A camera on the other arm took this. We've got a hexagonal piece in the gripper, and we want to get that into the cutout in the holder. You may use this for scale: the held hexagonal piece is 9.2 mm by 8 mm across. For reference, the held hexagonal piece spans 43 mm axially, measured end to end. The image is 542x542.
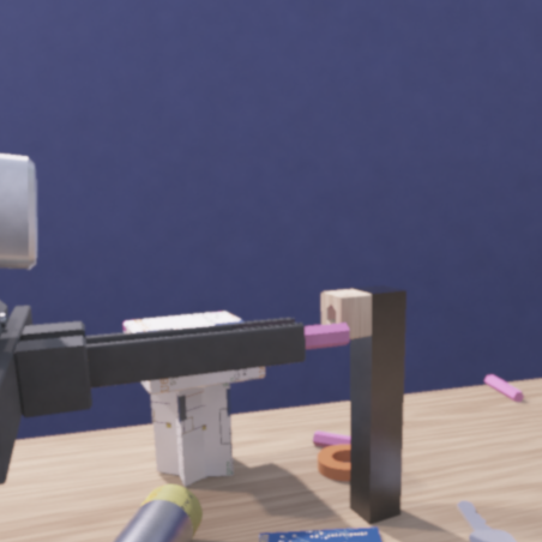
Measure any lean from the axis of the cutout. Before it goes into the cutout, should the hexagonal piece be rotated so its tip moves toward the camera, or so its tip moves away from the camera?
It should be rotated so its tip moves away from the camera.

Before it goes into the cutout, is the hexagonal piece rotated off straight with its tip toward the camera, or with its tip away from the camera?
It's rotated with its tip toward the camera.

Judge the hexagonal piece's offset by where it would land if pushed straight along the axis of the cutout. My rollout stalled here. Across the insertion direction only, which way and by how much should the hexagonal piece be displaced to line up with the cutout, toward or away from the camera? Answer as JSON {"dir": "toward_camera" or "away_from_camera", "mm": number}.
{"dir": "away_from_camera", "mm": 11}

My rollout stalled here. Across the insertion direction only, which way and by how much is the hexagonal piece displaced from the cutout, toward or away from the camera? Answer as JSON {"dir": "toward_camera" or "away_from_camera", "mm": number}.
{"dir": "toward_camera", "mm": 11}

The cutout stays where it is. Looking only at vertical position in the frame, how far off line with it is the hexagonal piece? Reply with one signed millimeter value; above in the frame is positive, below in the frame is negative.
-8 mm

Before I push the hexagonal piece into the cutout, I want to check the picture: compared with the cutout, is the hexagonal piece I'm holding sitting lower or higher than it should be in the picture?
lower

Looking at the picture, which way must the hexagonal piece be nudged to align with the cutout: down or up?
Up
